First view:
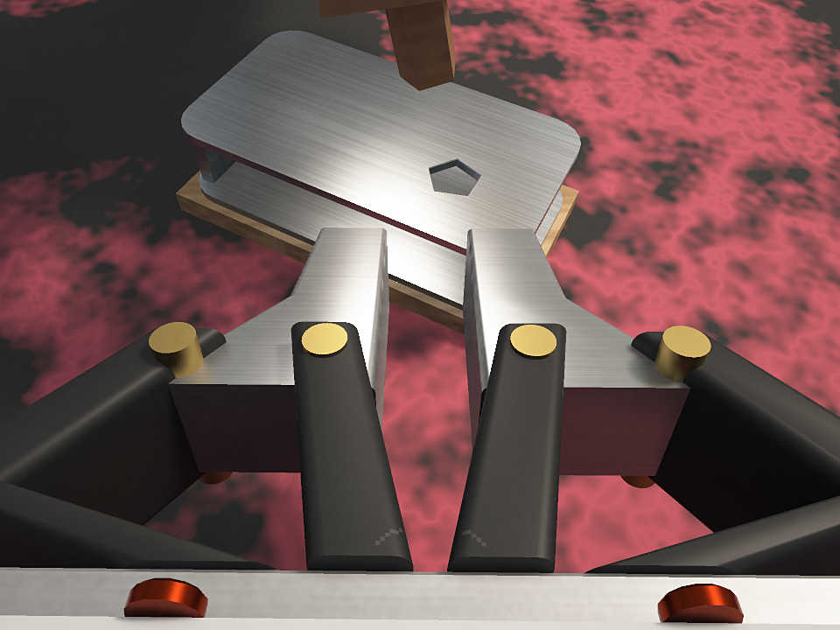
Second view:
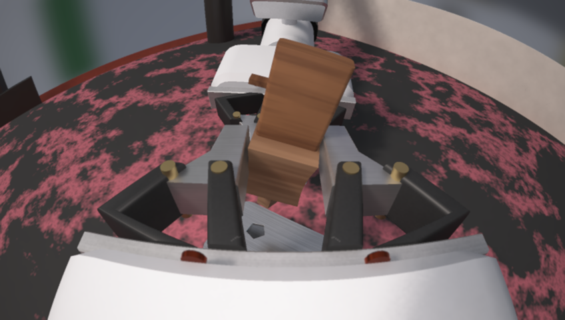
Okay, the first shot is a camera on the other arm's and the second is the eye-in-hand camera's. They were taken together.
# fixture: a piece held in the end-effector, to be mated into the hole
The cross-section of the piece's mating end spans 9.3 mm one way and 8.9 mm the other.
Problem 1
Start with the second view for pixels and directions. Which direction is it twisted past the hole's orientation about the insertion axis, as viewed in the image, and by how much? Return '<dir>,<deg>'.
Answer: counterclockwise,21.9
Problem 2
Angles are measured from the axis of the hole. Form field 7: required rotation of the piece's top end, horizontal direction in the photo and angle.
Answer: Left, 12.0°
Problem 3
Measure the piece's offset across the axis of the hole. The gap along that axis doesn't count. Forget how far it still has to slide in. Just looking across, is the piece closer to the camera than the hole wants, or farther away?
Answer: farther away
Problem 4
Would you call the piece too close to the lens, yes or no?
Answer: No
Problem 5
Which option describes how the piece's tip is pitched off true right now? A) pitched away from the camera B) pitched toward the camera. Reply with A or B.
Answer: A
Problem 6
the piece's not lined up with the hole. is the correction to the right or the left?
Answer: to the left
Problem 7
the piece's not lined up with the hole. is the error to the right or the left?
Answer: to the right
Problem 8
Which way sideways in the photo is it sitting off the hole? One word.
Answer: right
